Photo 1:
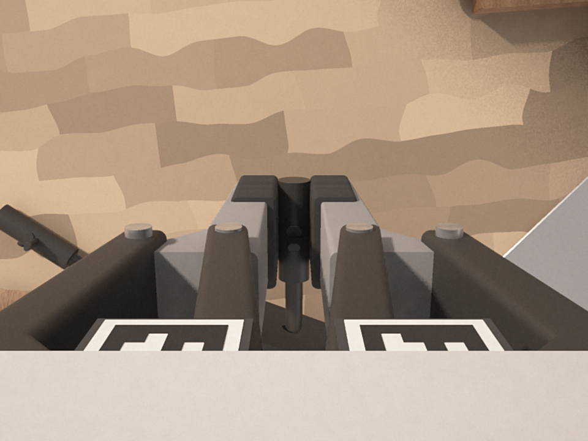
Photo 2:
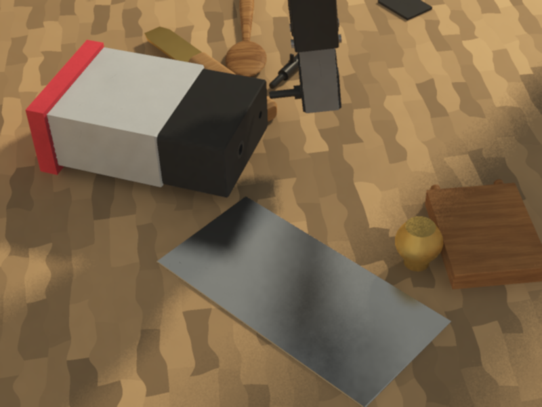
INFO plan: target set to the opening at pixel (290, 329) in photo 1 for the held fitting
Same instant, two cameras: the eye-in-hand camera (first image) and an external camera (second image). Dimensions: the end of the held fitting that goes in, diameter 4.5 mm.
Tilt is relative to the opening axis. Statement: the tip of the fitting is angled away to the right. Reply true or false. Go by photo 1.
true
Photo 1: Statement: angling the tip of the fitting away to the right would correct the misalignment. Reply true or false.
false
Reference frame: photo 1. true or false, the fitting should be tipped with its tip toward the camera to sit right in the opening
true
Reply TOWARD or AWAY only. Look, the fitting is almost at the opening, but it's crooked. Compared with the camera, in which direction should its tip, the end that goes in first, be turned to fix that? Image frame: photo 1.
TOWARD
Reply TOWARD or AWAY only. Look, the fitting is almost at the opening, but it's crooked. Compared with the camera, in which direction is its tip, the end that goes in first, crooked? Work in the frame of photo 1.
AWAY
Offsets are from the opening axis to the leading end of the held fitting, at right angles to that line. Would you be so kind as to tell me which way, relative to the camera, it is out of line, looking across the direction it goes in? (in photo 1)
Toward the camera
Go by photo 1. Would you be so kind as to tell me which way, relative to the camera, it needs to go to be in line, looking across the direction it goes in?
Away from the camera
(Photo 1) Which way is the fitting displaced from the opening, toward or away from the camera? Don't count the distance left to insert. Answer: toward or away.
toward
